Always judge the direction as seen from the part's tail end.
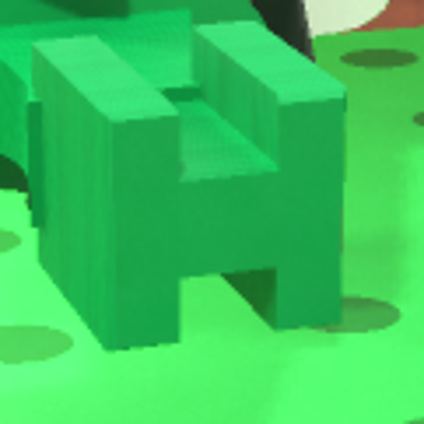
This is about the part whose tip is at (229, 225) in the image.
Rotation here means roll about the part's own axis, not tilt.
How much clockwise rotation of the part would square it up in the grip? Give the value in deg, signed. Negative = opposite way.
14.0
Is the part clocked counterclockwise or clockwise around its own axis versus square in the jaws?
Counterclockwise
